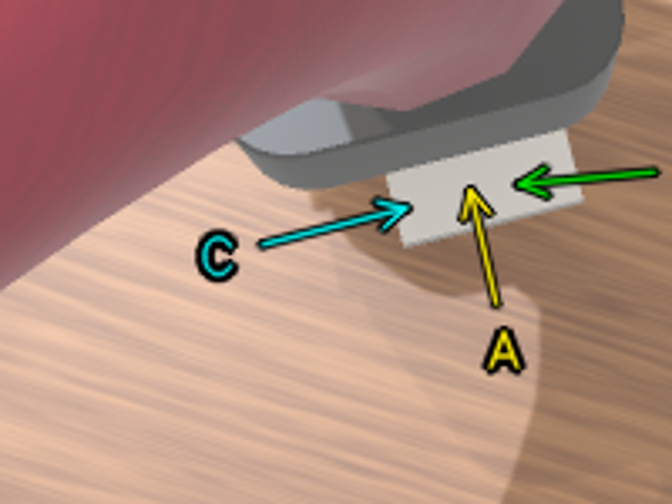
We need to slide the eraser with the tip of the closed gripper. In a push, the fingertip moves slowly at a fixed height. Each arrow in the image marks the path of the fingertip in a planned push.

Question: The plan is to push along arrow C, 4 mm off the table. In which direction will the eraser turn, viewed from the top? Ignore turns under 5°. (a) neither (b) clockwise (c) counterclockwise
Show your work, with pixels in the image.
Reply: The push goes from (262, 244) to (405, 208).
In the image, it goes mostly right.
The center of mass is at (484, 188).
The push's line passes through the center of mass.
Pushing right, through the center of mass, slides it with almost no turn.
Answer: a
